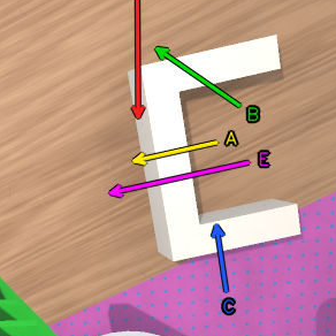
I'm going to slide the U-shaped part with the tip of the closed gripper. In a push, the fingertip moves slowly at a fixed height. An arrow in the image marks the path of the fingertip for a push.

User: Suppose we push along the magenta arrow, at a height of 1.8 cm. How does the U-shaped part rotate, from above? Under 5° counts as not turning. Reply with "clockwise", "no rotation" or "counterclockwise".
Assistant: clockwise
